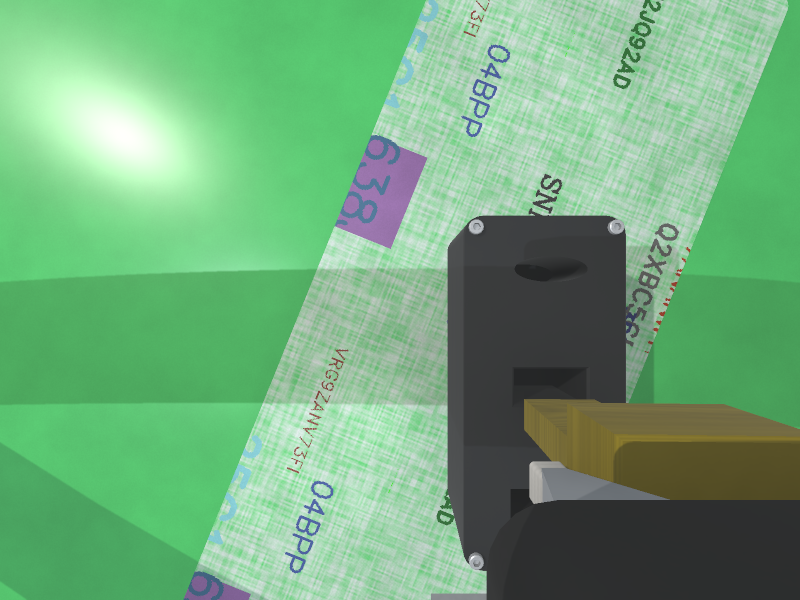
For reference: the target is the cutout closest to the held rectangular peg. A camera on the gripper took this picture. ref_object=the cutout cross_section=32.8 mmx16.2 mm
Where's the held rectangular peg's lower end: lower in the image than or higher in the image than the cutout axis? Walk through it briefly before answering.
Tip at [558, 413], cutout at [551, 387]
Gap along the axis ≈ 7.4 mm
Pushed straight in, it lands at [550, 407]
Its miss has a component of 20.7 px toward the bottom of the picture
Scale that way ≈ 2.23 px/mm
Offset = 20.7 / 2.23 = 9.3 mm
Final answer: lower
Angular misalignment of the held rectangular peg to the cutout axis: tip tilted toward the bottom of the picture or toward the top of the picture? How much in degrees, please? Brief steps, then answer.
Tip at [558, 413]
50 mm back along its center line: [637, 474]
If it were straight, that would be at [643, 474]
The difference has a component of 0.2 px toward the top of the picture
At about 3.61 px/mm, that's 0.2 / 3.61 = 0.1 mm
Its rear end leans asin(0.1 / 50) = 0° that way
Final answer: 0°
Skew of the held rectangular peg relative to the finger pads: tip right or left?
right
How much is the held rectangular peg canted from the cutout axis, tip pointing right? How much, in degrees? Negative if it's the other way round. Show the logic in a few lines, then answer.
Tip at [558, 413]
50 mm back along its center line: [637, 474]
If it were straight, that would be at [643, 474]
The difference has a component of 5.8 px left
At about 3.61 px/mm, that's 5.8 / 3.61 = 1.6 mm
Its rear end leans asin(1.6 / 50) = 2° that way, so its tip points right
Final answer: 2
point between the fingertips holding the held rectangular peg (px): [637, 480]
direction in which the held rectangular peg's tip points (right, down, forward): [0.03, 0.00, 1.00]
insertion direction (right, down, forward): [0.00, 0.00, 1.00]
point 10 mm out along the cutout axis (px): [561, 393]
